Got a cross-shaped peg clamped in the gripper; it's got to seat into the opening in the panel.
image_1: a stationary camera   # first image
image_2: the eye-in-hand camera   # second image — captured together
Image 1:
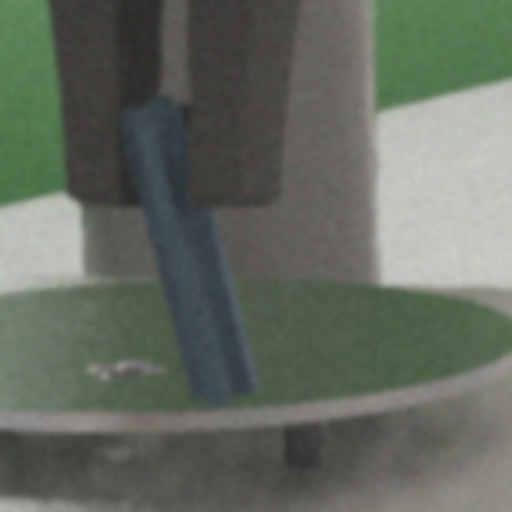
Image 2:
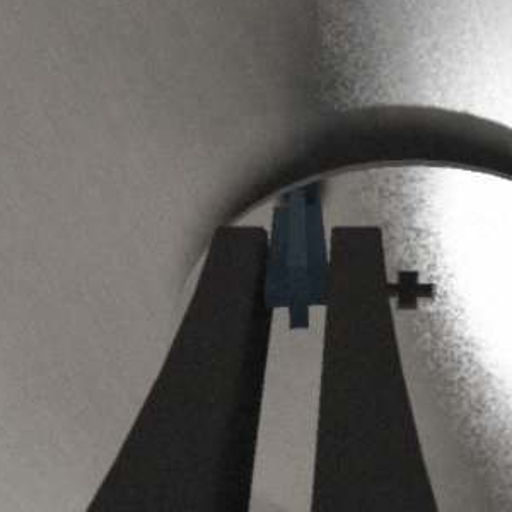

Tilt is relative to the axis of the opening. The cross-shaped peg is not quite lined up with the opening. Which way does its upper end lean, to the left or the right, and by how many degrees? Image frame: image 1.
To the left, 12°

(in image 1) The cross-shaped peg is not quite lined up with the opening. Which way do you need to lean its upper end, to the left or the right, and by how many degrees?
To the right, 12°

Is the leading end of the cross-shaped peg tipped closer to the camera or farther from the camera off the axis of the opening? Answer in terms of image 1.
farther

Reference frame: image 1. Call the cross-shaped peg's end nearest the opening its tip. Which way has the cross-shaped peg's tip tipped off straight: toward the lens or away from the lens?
Away from the lens, by 16°.

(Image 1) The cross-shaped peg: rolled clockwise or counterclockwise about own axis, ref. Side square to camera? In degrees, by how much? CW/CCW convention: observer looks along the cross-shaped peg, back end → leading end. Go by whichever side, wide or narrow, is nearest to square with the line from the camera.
clockwise, 22°

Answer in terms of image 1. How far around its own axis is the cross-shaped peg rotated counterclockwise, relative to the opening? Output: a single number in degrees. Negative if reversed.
1

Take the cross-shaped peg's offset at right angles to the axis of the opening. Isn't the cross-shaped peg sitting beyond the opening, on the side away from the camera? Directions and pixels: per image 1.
No

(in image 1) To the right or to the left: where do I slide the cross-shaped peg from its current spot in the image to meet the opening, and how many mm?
To the left, 12.8 mm
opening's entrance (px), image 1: (126, 369)
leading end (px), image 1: (225, 391)
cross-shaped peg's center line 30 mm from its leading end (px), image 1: (170, 179)
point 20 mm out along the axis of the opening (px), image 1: (120, 220)
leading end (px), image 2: (297, 212)
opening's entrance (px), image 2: (408, 292)
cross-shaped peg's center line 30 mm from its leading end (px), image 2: (298, 271)
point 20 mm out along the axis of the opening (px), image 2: (411, 371)
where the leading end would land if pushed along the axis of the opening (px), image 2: (298, 207)
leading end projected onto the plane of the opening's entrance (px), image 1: (226, 404)
